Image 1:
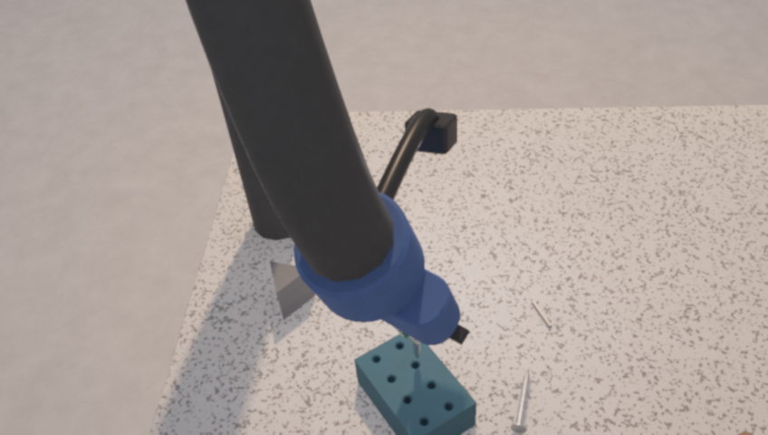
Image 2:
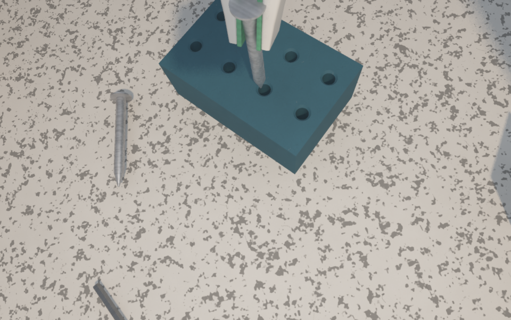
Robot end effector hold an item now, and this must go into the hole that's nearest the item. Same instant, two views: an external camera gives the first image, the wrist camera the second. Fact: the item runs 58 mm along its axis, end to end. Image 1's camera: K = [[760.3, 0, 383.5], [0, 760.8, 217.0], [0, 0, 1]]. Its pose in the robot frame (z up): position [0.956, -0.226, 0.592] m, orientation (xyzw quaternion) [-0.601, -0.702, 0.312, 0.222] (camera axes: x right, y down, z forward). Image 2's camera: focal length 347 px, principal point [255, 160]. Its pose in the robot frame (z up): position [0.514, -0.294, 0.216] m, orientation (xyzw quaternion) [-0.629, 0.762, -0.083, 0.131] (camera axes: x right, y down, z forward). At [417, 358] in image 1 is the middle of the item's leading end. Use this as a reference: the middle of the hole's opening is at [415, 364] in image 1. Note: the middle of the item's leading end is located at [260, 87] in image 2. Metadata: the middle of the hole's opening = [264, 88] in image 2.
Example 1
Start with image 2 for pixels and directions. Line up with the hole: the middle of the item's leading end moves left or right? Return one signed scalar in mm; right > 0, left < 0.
1.6
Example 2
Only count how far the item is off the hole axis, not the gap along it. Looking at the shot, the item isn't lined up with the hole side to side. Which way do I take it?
Right
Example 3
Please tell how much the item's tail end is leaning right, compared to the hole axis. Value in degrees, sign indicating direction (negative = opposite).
0
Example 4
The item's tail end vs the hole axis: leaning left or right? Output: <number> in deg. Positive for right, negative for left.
0
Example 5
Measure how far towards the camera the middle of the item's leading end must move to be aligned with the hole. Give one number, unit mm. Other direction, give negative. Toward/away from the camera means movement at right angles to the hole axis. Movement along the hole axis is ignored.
-2.4
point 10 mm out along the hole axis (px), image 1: [414, 358]
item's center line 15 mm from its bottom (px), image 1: [416, 348]
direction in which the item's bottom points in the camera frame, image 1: [0.07, 0.70, 0.71]
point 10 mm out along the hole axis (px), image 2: [262, 78]
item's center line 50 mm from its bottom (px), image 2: [250, 19]
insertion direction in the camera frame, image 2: [0.09, 0.29, 0.95]
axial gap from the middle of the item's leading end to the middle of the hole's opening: 6.3 mm
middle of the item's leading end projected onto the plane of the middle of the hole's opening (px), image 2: [261, 93]
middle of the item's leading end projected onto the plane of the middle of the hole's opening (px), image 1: [417, 362]
